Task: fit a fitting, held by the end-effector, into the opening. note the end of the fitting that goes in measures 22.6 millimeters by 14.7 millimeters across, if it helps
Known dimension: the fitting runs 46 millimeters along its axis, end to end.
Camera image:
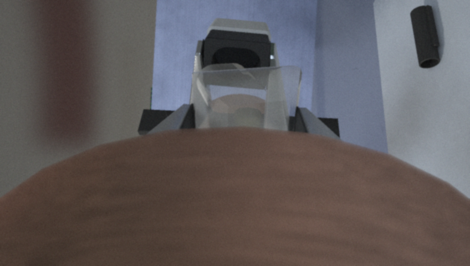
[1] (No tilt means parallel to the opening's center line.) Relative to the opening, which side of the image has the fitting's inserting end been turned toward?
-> Left
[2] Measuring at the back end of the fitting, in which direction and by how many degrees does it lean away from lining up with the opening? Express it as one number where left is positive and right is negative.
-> -18.5°
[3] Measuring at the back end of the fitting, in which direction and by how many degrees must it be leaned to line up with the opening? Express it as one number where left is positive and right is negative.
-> +18.5°
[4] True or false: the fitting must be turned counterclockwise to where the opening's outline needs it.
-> False
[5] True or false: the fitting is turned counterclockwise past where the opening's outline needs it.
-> True
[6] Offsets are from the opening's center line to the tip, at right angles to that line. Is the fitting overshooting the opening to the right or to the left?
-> left
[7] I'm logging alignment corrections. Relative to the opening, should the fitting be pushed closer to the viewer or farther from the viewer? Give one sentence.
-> It should be pushed closer to the viewer.
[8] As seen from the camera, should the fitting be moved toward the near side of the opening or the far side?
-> near
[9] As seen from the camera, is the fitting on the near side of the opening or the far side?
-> far
